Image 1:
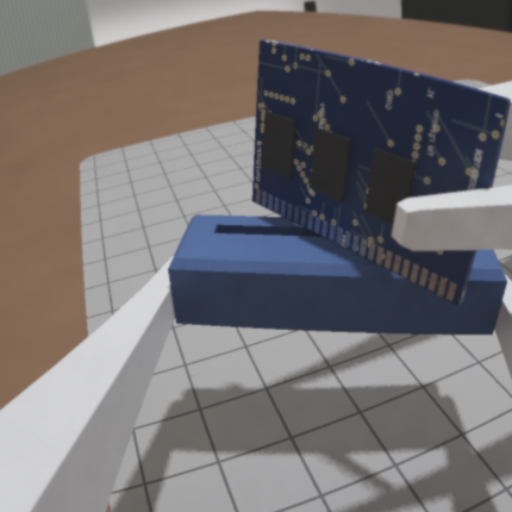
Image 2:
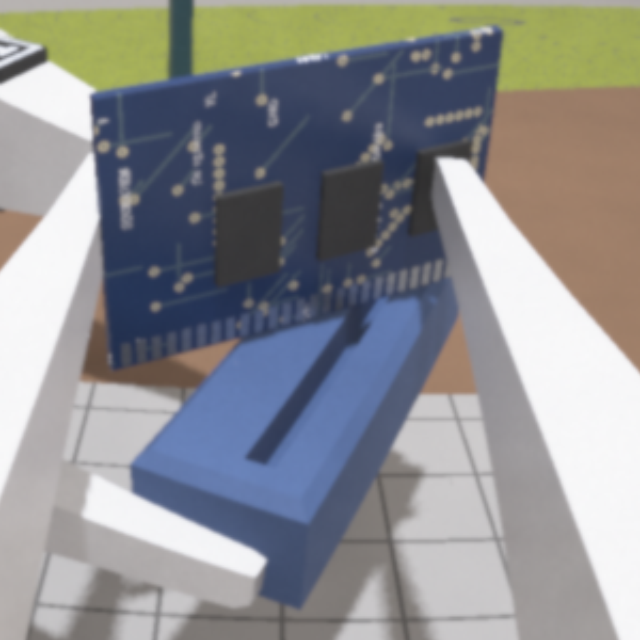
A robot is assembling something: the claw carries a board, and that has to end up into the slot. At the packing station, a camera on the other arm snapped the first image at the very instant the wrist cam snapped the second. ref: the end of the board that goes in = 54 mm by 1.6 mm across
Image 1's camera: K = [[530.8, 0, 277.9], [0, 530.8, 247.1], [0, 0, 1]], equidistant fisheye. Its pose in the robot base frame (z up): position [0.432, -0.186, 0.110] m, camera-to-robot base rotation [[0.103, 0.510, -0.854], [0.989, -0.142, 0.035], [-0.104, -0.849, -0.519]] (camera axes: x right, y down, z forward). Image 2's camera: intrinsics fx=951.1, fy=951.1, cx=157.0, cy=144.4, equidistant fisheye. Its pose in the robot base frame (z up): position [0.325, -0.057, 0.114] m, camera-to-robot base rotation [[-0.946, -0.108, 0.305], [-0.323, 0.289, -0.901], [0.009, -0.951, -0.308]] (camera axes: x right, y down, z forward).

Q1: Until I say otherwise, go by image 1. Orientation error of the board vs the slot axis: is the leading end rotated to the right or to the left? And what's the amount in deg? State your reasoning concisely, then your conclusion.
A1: Leading end at (344, 246)
30 mm back along its center line: (363, 100)
If it were straight, that would be at (351, 101)
The difference has a component of 11.5 px to the right
At about 5.61 px/mm, that's 11.5 / 5.61 = 2.0 mm
Its back end leans asin(2.0 / 30) = 4° that way, so its leading end points to the left
Final answer: Left, 4°

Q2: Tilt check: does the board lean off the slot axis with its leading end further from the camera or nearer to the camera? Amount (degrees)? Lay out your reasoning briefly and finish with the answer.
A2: If it were straight, the board would be seen about 58° from end-on
It's seen about 61° from end-on
Its back end leans 61 - 58 = 3° further from the camera, so its leading end points nearer to the camera
Final answer: Nearer, 3°

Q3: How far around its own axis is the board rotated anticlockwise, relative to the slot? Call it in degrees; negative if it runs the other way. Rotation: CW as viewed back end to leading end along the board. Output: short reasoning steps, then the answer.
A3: Across its leading end, its midline runs from (256, 202) to (456, 302)
Matched to the slot, that would run from (216, 233) to (468, 258)
So it's rolled about 40° clockwise
Final answer: -40

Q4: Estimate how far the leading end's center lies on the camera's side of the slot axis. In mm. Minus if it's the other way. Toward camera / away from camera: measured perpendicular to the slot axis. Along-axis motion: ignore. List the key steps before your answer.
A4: Image 1: leading end at (344, 246), slot at (345, 233)
Image 2: leading end at (303, 317), slot at (348, 335)
Let g be the gap along the axis, d the offset away from image 1's camera, and s the offset to the right in image 1
s ≈ 0.1 mm
In image 1 it looks -2.6 mm out along the axis: 0.86 g + 0.5 d = -2.6
In image 2 it looks -6.2 mm across the axis (right is positive): 0.94 d - 0.35 s = -6.2
Solving: g = 0.8 mm, d = -6.6 mm
Final answer: +6.6

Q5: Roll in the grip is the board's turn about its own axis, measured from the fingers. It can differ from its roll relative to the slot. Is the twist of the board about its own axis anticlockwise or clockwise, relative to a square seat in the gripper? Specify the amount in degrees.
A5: Anticlockwise, 26°
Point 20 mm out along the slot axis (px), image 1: (349, 145)
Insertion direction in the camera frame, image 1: [0.02, 0.85, 0.53]
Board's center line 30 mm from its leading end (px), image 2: (315, 114)
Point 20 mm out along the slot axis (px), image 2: (357, 197)
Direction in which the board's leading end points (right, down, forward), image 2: [0.03, 0.89, 0.46]
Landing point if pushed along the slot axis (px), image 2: (303, 322)
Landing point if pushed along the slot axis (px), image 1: (344, 249)

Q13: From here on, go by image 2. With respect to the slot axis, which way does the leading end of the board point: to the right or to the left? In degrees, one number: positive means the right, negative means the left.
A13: -1
